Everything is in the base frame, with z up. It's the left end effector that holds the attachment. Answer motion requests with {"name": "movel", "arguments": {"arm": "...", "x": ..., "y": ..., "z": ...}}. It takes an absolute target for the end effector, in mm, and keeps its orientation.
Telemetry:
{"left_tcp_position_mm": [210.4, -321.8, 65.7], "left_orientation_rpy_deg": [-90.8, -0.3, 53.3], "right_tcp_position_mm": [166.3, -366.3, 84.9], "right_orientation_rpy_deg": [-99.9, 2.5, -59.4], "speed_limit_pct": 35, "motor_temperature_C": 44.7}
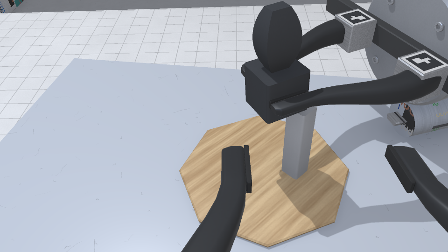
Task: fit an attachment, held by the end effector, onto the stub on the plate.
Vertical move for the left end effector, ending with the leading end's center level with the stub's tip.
{"name": "movel", "arguments": {"arm": "left", "x": 210.4, "y": -321.8, "z": 64.5}}
